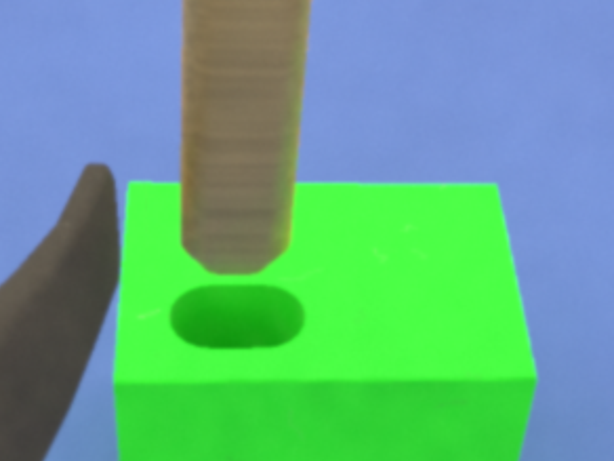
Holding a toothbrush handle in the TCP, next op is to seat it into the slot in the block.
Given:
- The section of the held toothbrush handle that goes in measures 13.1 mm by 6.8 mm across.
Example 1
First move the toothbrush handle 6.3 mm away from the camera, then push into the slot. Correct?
Yes. It's already straight, so go ahead.
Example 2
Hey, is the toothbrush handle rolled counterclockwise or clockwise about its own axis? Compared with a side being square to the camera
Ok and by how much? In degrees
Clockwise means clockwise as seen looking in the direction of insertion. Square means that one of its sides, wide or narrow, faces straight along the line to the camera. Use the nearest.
counterclockwise, 4.2 degrees
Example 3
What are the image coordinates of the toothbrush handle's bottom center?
(234, 262)
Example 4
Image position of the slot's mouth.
(237, 315)
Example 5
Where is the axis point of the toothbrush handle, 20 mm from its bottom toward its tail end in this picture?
(240, 136)
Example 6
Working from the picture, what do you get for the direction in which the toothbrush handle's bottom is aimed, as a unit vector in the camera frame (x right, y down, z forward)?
[-0.09, 0.72, 0.69]
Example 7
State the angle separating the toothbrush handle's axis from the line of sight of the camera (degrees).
43.9 degrees
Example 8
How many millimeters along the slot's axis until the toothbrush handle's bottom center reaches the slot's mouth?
16.0 mm
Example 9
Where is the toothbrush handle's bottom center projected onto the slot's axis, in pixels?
(238, 226)
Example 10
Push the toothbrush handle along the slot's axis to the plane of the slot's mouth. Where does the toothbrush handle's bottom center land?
(233, 352)
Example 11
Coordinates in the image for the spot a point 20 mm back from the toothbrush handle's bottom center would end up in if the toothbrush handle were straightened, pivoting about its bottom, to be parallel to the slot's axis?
(235, 134)
